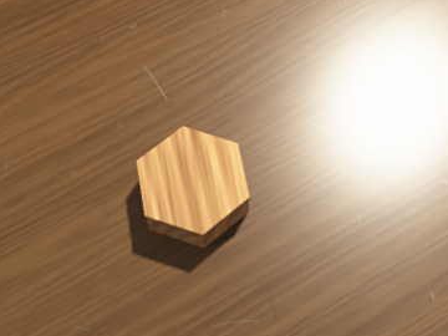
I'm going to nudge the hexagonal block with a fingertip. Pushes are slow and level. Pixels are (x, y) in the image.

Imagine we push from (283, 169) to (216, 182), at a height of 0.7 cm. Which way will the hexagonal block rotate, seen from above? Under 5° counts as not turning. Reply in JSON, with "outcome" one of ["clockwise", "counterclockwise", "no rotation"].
{"outcome": "no rotation"}
